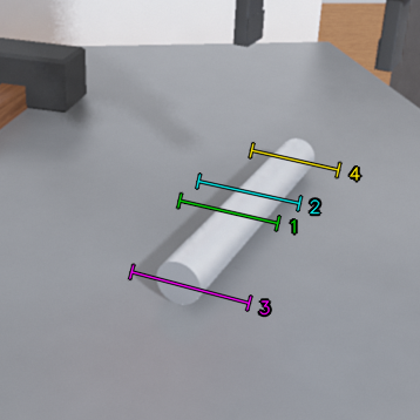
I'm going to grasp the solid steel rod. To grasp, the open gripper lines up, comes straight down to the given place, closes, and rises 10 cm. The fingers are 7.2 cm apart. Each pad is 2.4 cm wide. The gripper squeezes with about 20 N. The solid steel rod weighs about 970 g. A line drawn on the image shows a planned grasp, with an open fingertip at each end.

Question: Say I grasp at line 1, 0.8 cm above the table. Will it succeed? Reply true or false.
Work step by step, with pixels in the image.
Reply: Open fingertips: (179, 200) and (277, 223)
Way in: clear.
The fingers overlap it by 2.0 cm from their tips.
Width at the pads: 2.8 cm
Once gripped, the pads press on it head-on.
Weight: about 970 g
Center of mass: (248, 208), 0.1 cm horizontally from the middle of where it's gripped
The pads can hold that.
Answer: true
